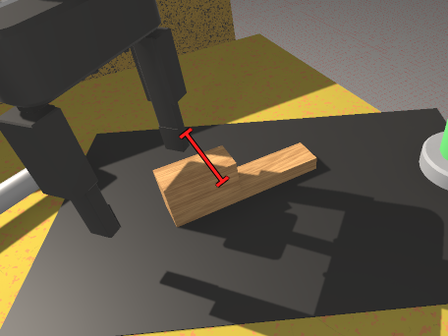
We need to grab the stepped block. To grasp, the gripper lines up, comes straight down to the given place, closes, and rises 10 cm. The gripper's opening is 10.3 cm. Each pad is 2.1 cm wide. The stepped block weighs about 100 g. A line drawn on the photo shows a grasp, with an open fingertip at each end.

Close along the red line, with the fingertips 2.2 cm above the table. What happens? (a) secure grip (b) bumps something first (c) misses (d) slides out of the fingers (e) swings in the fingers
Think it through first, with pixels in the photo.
Open fingertips: (185, 133) and (222, 181)
Way in: a finger hits the stepped block at (208, 165).
Answer: b
